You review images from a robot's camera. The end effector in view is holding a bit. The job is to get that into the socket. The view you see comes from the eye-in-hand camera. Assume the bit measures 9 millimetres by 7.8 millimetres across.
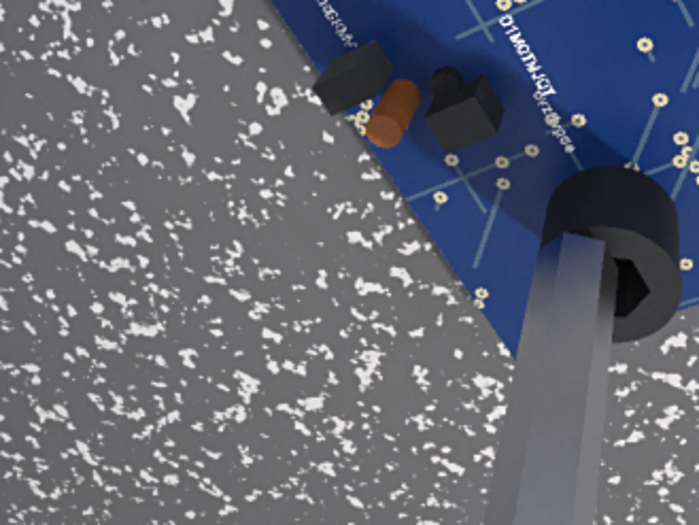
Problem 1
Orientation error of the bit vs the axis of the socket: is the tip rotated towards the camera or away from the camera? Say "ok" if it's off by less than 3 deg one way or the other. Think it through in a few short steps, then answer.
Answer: If it were straight, the bit would be seen about 40° from end-on
It's seen about 50° from end-on
Its rear end leans 50 - 40 = 10° away from the camera, so its tip points towards the camera
Answer: towards
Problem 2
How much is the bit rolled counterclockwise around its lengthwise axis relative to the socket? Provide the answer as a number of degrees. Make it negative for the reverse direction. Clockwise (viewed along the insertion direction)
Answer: -8
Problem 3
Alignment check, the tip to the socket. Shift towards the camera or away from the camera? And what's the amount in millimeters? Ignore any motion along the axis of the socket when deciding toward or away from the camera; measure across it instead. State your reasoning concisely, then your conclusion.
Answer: Tip at [578, 256], socket at [607, 286]
Gap along the axis ≈ 0.7 mm
Pushed straight in, it lands at [579, 252]
Its miss has a component of 31.1 px towards the camera
Scale that way ≈ 7.07 px/mm
Offset = 31.1 / 7.07 = 4.4 mm
Answer: 4.4 mm away
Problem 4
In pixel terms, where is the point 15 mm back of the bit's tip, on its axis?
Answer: [560, 379]
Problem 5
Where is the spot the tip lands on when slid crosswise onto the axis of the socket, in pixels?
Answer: [606, 291]
